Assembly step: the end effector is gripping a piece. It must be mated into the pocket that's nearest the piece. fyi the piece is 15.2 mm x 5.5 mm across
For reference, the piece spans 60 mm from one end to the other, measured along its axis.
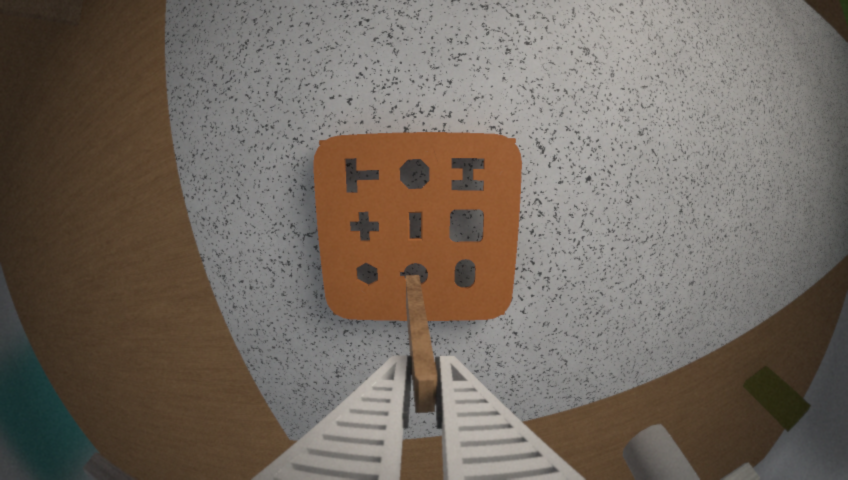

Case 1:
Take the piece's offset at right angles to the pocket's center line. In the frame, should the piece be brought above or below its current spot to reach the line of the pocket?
Above
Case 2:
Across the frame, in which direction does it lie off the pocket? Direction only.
right
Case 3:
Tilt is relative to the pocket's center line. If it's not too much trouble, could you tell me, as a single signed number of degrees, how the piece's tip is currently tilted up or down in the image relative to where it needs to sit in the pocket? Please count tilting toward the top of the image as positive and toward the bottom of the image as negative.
+4°
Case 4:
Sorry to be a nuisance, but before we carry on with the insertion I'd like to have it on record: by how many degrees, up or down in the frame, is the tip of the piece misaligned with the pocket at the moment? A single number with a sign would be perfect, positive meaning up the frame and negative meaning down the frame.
+4°
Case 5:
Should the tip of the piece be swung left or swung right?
It should be swung right.
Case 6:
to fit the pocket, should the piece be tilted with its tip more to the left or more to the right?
right
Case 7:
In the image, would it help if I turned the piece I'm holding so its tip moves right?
Yes
